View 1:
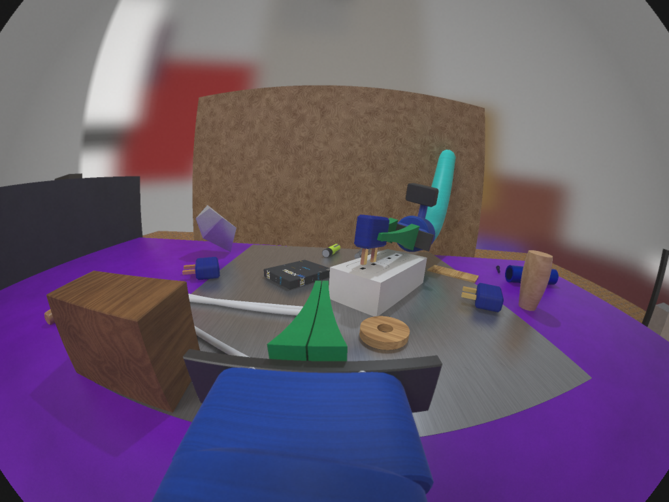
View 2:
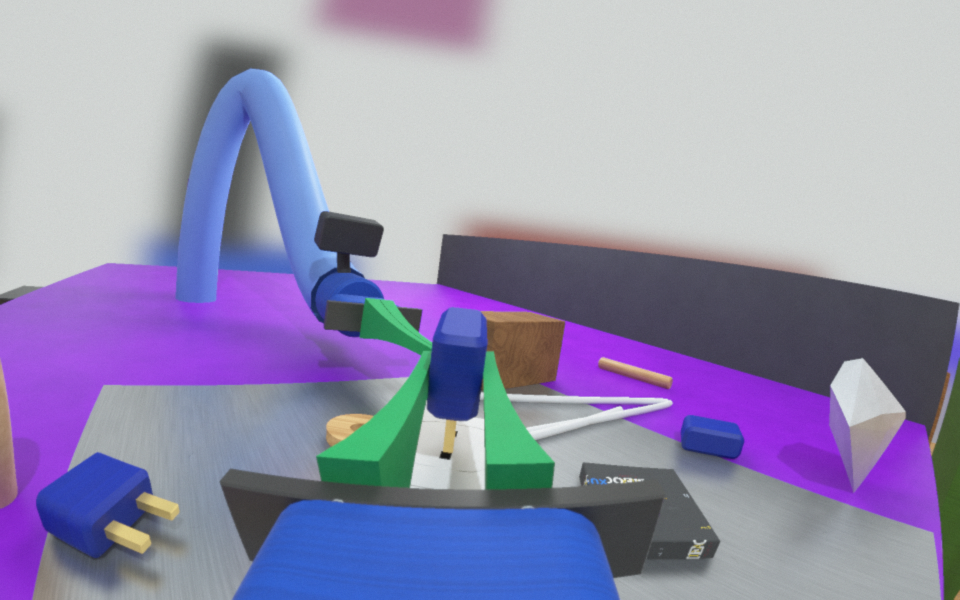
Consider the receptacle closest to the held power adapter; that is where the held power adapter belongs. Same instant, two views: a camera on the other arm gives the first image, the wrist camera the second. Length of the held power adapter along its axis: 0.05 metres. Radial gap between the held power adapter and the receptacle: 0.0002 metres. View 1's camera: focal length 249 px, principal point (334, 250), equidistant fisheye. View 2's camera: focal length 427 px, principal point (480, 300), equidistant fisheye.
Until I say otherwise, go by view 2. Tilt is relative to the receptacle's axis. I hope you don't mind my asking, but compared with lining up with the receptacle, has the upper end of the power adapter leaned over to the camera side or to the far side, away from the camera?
Camera side

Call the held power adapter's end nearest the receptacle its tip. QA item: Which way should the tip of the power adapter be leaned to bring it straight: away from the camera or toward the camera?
The tip should be leaned 5° toward the camera.

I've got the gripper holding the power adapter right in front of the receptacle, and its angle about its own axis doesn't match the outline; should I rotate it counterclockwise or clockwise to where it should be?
Rotate it 4° clockwise.

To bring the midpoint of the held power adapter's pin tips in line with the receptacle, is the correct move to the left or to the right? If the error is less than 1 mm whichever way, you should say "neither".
neither

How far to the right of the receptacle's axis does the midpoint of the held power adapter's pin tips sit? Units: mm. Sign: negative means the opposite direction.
0.0

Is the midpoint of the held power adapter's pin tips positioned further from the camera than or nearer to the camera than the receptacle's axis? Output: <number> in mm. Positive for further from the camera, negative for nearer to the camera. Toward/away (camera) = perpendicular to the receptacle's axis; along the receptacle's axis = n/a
+0.9

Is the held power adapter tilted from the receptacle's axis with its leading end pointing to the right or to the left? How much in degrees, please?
1° right

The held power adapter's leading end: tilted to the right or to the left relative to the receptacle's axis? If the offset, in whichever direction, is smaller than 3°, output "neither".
neither
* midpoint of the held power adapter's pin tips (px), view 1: (368, 263)
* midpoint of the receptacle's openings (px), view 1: (368, 266)
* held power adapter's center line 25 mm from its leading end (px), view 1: (371, 240)
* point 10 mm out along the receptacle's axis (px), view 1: (369, 257)
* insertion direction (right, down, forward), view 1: [-0.05, 0.97, 0.24]
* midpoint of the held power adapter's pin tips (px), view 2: (450, 435)
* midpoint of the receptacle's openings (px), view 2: (449, 443)
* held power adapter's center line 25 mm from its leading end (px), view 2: (456, 381)
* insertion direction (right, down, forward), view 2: [-0.13, 0.99, 0.11]
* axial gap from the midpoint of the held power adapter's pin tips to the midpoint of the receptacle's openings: 3.6 mm
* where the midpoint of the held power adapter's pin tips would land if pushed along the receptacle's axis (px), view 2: (449, 442)
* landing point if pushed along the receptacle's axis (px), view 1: (367, 266)

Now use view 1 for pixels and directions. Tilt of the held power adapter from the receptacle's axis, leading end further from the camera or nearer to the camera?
nearer

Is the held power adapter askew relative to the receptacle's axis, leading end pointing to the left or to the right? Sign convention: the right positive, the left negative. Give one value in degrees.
-3
